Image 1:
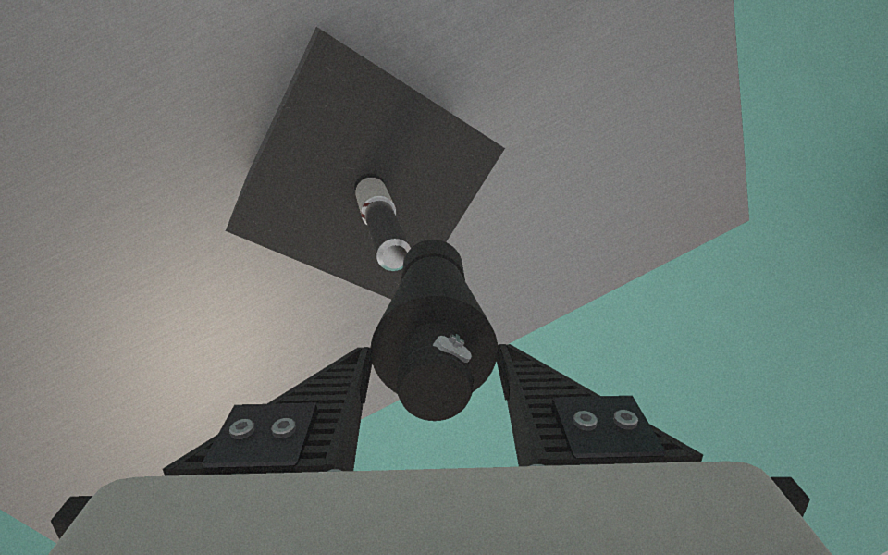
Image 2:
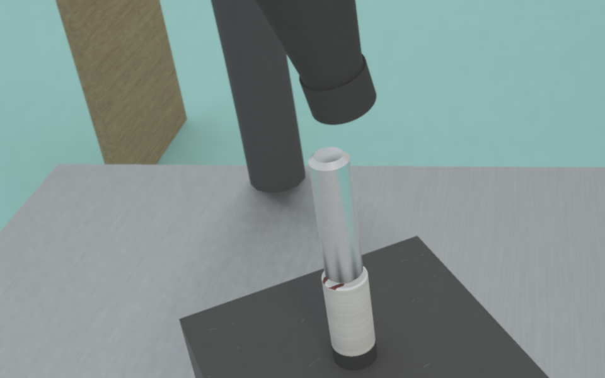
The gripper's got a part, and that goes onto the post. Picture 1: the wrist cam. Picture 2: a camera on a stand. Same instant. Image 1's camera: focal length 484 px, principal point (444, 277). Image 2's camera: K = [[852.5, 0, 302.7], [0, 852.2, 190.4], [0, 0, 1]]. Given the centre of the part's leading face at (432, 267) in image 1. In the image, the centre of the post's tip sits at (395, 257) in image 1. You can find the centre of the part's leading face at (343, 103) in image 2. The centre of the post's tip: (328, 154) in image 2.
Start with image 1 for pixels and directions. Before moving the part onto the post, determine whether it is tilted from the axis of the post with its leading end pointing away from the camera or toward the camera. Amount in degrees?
7 deg away

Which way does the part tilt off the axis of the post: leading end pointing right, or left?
right

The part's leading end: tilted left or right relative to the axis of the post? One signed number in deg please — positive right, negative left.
+11
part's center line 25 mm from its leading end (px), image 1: (433, 296)
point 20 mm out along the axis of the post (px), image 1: (403, 279)
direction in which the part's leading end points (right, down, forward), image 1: [-0.03, -0.42, 0.91]
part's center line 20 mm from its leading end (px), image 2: (327, 56)
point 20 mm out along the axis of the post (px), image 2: (321, 103)
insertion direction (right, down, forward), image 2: [0.13, 0.83, 0.54]
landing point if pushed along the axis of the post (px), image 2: (347, 137)
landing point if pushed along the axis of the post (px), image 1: (425, 253)
